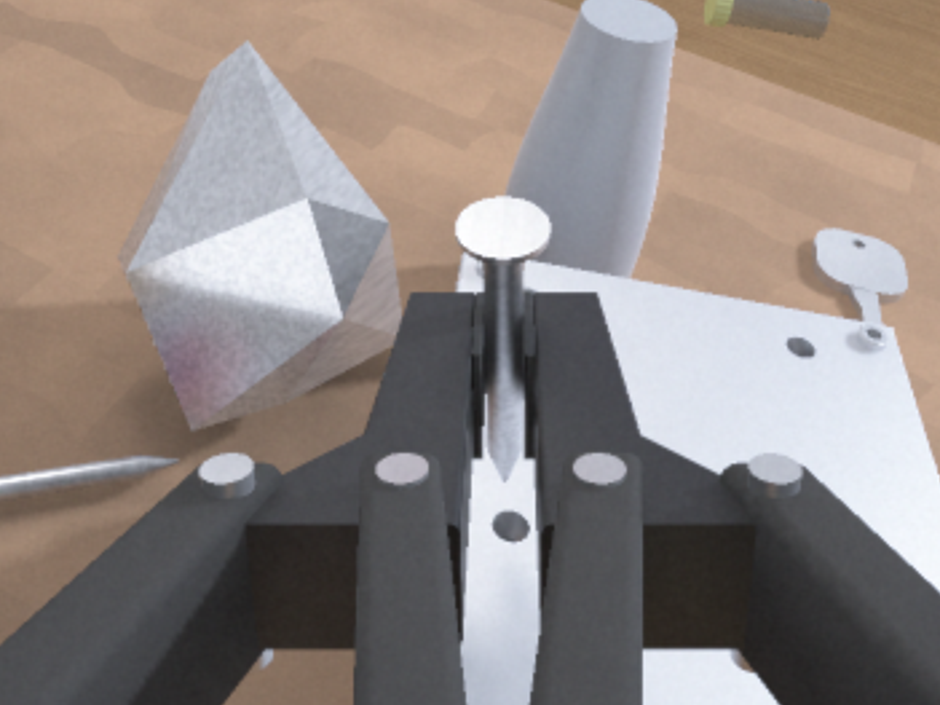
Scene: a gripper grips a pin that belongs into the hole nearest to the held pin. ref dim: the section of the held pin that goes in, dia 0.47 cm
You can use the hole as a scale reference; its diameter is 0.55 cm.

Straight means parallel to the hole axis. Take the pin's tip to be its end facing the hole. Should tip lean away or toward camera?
toward
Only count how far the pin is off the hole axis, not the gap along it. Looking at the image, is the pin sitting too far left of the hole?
Yes
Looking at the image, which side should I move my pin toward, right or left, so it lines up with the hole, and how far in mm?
Right, 2.6 mm
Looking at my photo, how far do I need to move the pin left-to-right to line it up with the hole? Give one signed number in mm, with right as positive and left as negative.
+2.6 mm
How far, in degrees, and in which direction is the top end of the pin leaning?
10° to the left
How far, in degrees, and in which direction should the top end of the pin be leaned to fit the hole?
10° to the right
